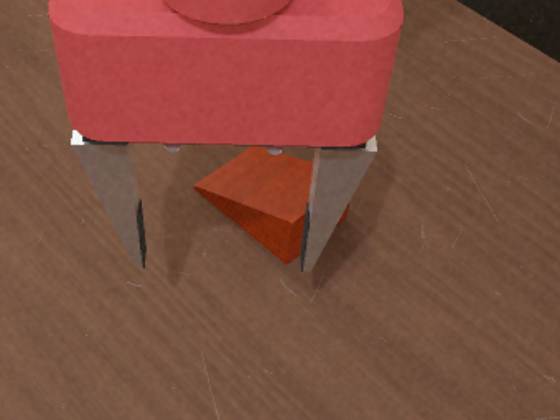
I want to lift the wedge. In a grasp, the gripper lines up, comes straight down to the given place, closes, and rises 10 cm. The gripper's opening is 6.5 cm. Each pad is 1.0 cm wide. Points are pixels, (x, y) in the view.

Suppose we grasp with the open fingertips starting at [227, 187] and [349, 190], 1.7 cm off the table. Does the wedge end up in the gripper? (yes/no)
no
